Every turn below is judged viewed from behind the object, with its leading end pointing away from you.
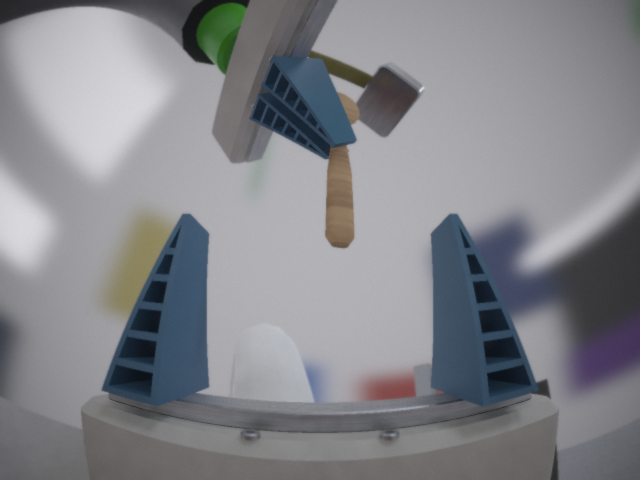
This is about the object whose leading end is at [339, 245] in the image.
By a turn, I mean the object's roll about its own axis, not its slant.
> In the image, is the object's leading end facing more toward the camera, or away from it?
Toward
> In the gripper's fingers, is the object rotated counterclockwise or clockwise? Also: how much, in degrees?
Clockwise, 14°
